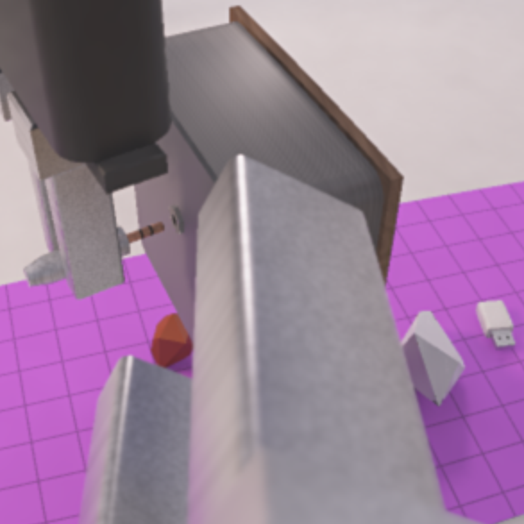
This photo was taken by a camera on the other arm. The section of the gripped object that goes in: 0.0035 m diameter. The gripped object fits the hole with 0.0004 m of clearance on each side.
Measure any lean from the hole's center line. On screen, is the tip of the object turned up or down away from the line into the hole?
up
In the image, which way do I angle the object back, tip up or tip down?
Tip down
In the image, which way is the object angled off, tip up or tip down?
Tip up
